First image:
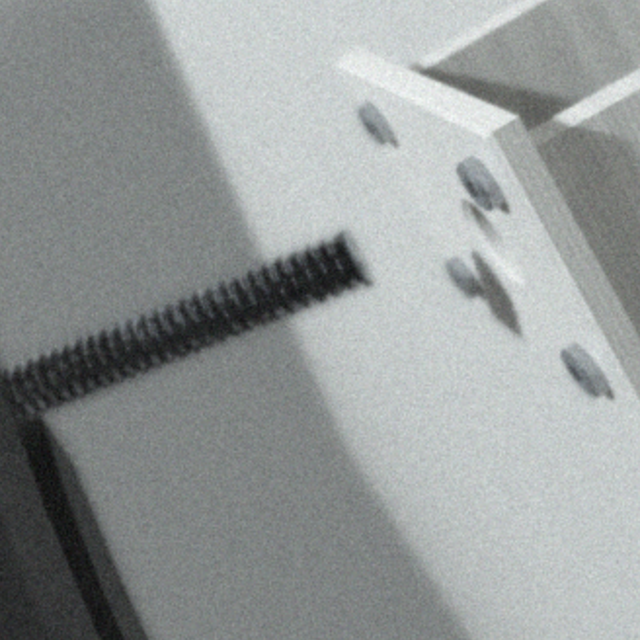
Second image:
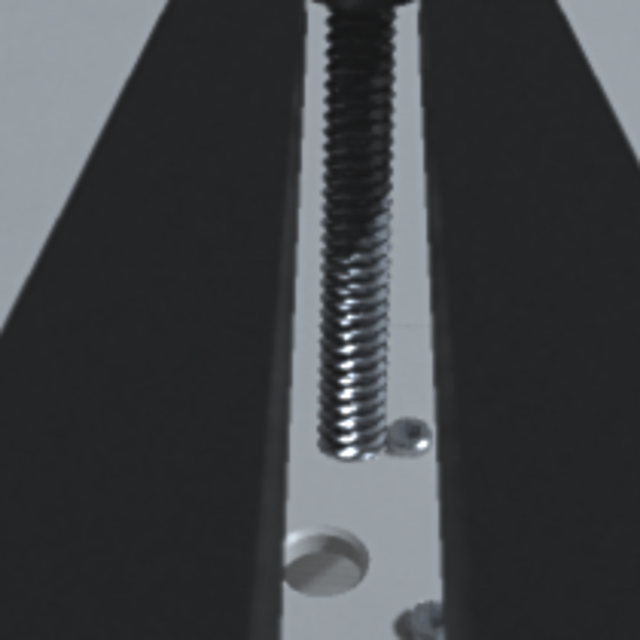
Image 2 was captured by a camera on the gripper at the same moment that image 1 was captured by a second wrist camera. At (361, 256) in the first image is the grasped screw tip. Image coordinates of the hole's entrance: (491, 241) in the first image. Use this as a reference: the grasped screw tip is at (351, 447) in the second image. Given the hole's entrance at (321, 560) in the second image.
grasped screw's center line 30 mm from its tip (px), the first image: (57, 377)
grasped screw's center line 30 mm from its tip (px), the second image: (359, 109)
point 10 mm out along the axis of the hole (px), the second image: (319, 470)
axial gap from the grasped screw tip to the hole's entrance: 9 mm
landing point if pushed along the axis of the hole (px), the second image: (351, 528)
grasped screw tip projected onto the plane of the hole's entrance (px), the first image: (458, 202)
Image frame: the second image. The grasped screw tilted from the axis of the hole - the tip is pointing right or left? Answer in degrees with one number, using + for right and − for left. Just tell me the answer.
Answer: -1.5
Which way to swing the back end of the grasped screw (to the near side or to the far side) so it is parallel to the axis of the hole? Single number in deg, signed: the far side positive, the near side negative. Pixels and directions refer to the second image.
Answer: -13.7
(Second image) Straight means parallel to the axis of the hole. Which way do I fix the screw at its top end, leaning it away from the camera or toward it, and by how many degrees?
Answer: Toward the camera, 13.7°
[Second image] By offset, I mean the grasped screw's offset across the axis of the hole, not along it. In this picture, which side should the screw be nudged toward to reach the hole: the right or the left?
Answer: It should be nudged toward the left.
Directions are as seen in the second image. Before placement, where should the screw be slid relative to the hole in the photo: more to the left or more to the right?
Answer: It should be slid more to the left.
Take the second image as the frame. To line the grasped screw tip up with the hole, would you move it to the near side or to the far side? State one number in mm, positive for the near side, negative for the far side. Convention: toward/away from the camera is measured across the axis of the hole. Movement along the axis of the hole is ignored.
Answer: 4
